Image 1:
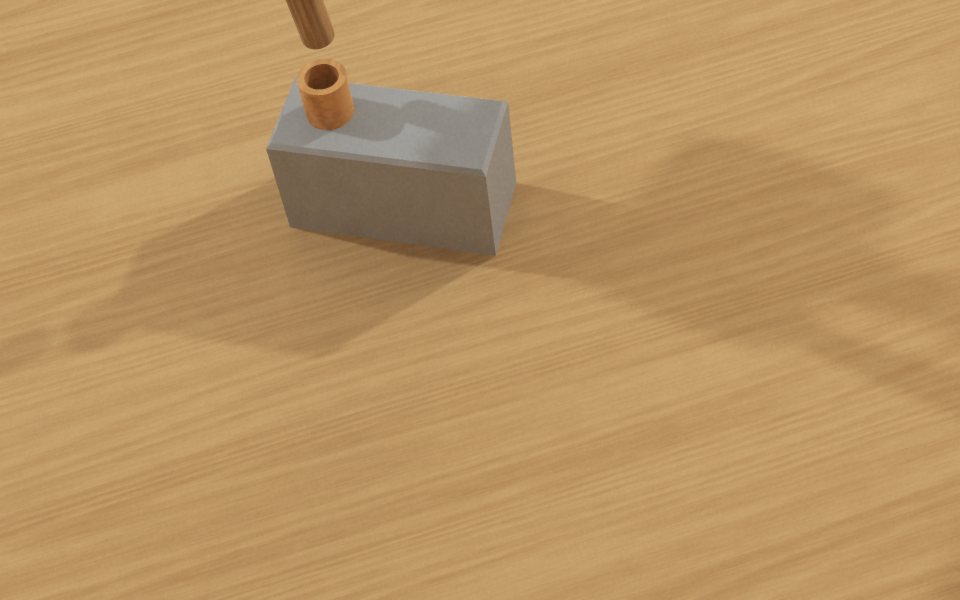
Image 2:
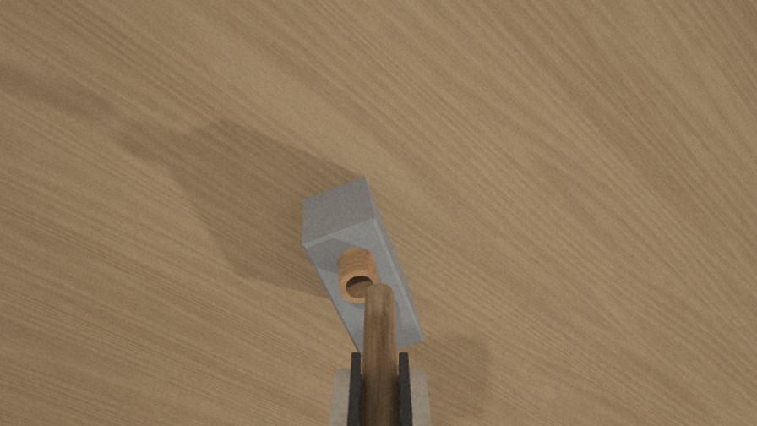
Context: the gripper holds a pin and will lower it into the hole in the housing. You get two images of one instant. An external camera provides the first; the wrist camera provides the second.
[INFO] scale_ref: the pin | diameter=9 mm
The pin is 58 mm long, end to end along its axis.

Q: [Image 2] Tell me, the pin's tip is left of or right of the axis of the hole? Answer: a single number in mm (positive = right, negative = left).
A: +5.8
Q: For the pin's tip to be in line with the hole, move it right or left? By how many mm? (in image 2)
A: left, 5.8 mm
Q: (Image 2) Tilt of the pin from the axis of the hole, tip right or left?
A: right
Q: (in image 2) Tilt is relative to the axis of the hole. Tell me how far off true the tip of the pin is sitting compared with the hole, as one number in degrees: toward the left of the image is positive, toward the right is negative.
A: -7°
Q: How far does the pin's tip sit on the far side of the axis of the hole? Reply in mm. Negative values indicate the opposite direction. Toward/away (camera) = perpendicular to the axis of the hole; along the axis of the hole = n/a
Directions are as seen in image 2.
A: -2.5
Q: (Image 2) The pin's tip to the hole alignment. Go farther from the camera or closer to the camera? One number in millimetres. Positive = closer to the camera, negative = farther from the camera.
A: -2.5
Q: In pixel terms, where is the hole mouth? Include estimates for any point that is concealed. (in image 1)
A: (321, 76)
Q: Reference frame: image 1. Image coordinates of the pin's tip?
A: (318, 35)
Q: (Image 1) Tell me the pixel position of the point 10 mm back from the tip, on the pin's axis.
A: (308, 11)
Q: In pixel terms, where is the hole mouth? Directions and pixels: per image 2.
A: (359, 287)
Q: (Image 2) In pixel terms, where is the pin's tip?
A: (379, 294)
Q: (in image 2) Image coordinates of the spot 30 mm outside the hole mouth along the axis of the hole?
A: (369, 354)
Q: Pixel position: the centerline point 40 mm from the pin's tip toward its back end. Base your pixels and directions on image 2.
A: (379, 403)
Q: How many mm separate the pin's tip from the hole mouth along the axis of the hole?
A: 8.8 mm
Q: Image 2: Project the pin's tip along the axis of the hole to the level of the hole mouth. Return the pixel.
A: (376, 277)
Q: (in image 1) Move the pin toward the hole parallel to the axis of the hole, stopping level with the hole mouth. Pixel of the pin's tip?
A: (323, 59)
